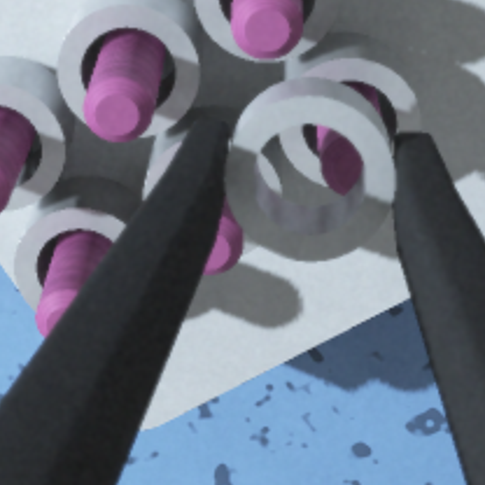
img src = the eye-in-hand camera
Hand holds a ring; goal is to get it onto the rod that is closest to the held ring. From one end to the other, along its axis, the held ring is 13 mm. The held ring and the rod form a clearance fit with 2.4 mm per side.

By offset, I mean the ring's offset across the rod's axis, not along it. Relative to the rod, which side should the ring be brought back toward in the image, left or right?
Right

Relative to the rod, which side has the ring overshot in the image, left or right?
Left

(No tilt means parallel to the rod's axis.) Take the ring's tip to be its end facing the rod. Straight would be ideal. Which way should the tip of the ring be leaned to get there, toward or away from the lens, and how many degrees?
Toward the lens, 10°

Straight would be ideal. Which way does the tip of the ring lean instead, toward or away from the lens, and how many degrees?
Away from the lens, 10°

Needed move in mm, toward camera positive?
-6.1 mm
